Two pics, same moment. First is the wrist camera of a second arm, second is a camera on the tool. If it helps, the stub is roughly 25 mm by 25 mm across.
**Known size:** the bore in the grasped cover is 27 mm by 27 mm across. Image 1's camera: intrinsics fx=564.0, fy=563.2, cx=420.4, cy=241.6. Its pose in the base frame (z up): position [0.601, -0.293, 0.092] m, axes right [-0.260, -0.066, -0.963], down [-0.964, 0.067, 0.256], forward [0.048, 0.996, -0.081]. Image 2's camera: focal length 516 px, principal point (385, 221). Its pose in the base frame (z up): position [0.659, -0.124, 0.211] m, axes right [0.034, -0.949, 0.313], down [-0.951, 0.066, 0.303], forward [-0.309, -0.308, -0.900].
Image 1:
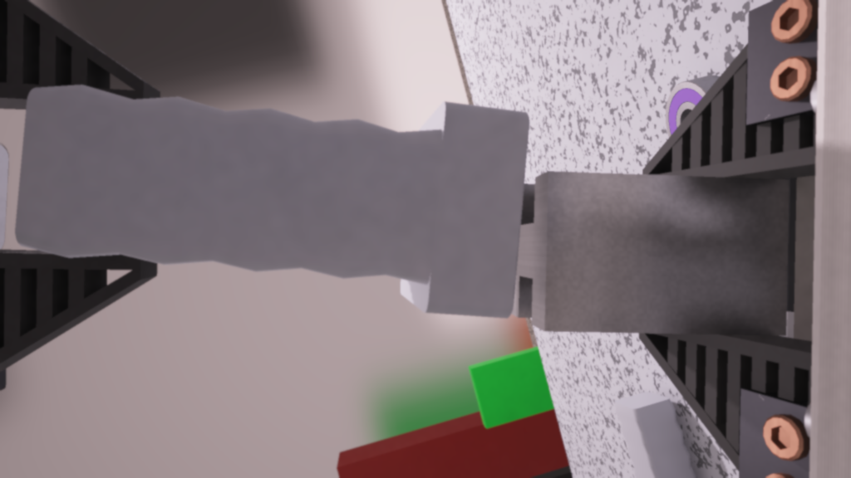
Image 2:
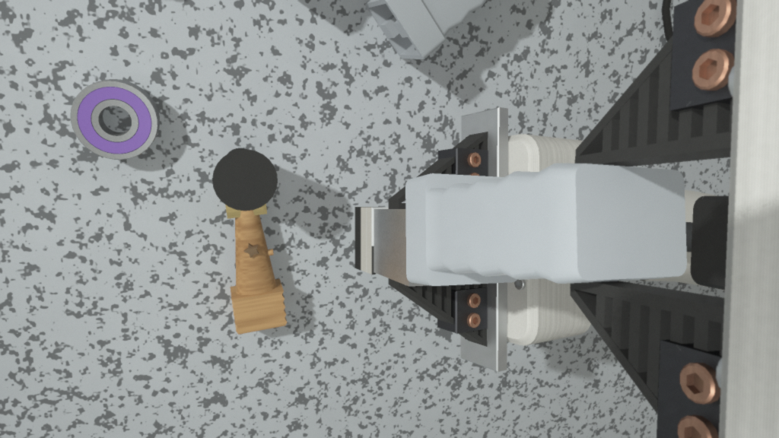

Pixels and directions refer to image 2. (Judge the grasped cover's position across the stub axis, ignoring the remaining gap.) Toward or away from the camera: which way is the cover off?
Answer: Toward the camera
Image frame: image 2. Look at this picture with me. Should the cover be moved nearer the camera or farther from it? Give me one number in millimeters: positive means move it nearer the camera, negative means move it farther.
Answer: -1.4 mm
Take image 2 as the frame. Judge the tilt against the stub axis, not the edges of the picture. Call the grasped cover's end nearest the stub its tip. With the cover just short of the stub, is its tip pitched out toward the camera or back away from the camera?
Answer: Out toward the camera
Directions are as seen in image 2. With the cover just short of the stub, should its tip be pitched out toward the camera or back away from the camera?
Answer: Back away from the camera
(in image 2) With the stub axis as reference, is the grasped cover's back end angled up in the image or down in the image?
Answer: up
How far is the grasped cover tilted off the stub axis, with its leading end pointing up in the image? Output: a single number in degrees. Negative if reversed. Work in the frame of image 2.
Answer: -4
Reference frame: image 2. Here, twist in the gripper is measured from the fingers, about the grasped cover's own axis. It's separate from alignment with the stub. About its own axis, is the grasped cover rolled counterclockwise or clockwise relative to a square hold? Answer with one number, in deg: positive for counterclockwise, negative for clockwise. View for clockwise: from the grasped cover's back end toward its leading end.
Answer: 1
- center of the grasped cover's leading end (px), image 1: (491, 218)
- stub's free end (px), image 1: (526, 250)
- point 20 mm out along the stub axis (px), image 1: (413, 247)
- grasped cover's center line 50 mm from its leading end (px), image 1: (198, 189)
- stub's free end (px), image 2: (444, 246)
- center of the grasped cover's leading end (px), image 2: (450, 230)
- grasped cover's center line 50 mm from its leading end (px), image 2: (563, 225)
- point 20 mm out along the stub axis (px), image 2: (473, 251)
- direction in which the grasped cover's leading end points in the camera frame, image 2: [-0.40, 0.04, 0.91]
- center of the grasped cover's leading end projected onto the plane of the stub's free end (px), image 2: (442, 229)
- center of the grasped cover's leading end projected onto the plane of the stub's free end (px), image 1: (526, 219)
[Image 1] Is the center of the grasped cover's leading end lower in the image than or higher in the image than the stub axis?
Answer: higher
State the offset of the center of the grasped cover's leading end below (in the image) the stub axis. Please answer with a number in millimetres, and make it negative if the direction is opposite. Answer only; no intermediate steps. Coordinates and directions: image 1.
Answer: -5.6
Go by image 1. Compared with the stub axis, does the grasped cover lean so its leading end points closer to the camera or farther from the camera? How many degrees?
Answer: farther, 6°
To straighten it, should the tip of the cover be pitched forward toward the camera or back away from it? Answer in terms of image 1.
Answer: The tip should be pitched forward toward the camera.
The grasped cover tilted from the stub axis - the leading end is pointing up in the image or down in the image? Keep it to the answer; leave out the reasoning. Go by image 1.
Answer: down
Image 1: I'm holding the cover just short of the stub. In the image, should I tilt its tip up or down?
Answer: Up
